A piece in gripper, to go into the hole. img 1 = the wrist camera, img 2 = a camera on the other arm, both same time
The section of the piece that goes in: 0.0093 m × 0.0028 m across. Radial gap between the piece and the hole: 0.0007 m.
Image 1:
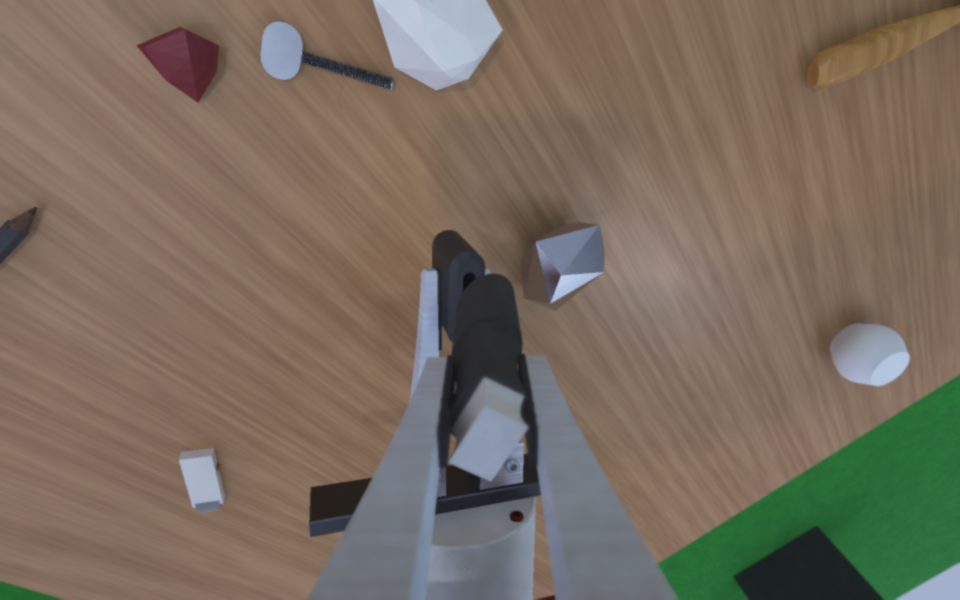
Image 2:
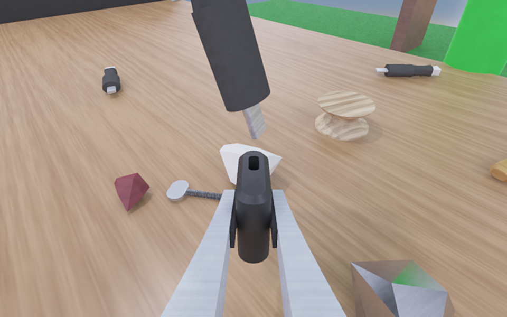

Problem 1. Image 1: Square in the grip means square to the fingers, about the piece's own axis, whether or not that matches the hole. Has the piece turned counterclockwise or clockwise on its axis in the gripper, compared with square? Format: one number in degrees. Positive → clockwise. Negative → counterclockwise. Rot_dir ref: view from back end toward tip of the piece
30
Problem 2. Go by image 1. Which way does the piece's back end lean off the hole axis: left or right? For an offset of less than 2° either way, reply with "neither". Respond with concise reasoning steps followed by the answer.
Tip at (485, 289)
50 mm back along its center line: (486, 370)
If it were straight, that would be at (552, 370)
The difference has a component of 63.8 px left
At about 4.43 px/mm, that's 63.8 / 4.43 = 14.4 mm
Its back end leans asin(14.4 / 50) = 17° that way, so its tip points right
Answer: Left
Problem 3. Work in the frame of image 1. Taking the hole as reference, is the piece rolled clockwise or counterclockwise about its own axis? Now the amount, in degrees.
26° clockwise
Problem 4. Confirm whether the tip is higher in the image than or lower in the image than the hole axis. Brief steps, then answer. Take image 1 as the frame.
Tip at (485, 289), hole at (468, 288)
Gap along the axis ≈ 10.5 mm
Pushed straight in, it lands at (475, 277)
Its miss has a component of 9.5 px toward the top of the picture
Scale that way ≈ 2.9 px/mm
Offset = 9.5 / 2.9 = 3.3 mm
Answer: Higher
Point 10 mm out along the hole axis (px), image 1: (477, 299)
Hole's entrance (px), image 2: (253, 162)
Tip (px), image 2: (259, 133)
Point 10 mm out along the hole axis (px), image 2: (253, 138)
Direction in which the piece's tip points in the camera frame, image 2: [0.29, 0.83, 0.47]
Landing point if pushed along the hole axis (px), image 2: (259, 158)
